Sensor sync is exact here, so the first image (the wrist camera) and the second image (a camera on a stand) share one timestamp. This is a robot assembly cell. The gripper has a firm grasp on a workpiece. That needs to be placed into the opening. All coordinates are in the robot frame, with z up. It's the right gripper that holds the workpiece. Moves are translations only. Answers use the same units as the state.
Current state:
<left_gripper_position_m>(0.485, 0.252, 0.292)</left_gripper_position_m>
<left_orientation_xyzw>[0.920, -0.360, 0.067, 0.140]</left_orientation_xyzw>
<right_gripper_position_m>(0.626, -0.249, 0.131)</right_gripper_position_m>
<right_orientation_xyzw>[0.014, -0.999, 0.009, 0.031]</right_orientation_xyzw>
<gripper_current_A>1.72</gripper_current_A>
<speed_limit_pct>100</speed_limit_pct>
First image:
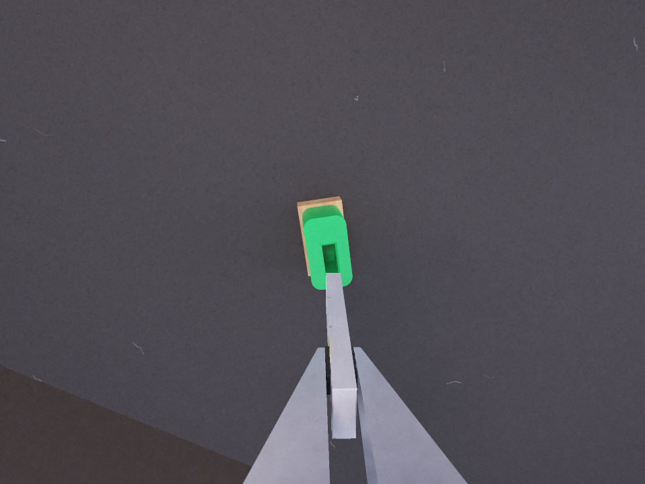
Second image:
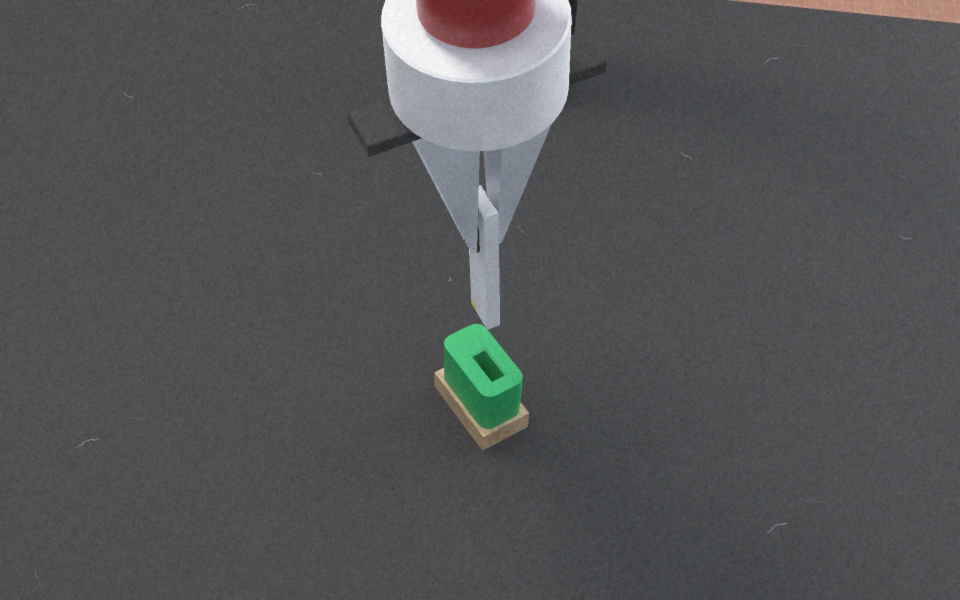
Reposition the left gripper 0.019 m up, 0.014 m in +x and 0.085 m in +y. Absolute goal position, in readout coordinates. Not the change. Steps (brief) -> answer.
Now at (0.485, 0.252, 0.292)
Move by (0.014, 0.085, 0.019)
x: 0.485 + 0.014 = 0.499
y: 0.252 + 0.085 = 0.337
z: 0.292 + 0.019 = 0.311
So: (0.499, 0.337, 0.311)
